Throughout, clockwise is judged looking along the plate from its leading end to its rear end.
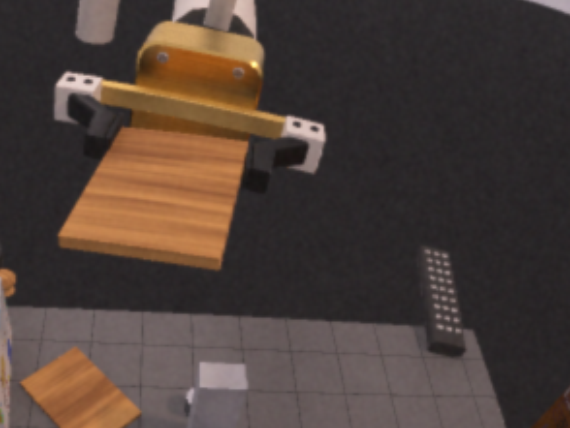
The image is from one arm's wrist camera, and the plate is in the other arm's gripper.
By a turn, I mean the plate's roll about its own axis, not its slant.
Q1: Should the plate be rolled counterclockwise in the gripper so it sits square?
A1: no

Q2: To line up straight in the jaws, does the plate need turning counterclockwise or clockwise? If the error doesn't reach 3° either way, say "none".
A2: clockwise
